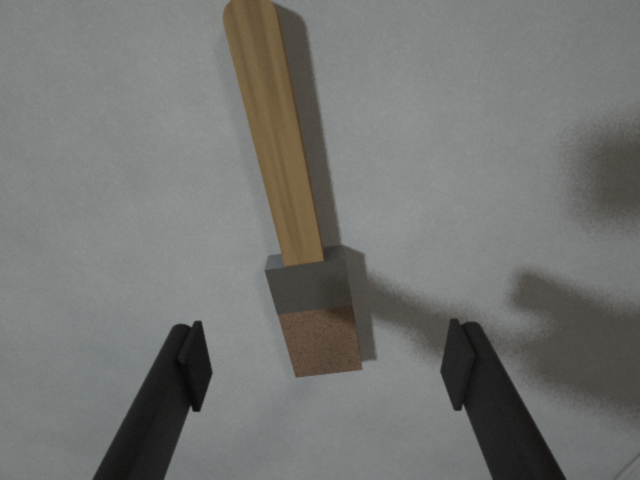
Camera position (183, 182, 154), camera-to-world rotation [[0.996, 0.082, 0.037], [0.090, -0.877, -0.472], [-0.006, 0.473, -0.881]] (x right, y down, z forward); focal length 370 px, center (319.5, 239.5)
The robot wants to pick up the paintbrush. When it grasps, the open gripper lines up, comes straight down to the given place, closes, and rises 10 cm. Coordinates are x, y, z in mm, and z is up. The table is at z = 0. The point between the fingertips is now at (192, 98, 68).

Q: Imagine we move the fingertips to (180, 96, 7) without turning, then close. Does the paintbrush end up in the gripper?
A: Yes
